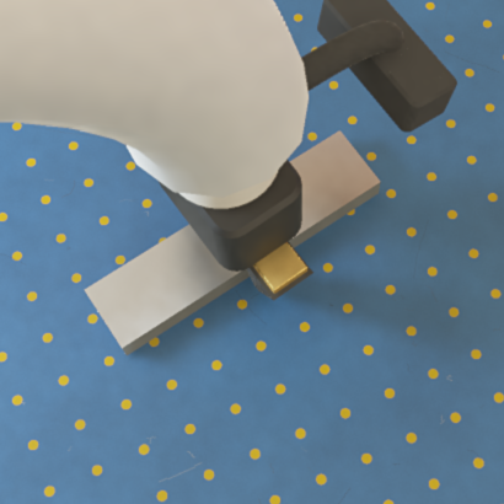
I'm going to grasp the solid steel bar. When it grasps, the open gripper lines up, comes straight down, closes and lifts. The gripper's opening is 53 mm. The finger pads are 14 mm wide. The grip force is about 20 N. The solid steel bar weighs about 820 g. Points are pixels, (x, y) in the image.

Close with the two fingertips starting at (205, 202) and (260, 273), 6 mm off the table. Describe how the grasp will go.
It's held firmly, and lifts cleanly.
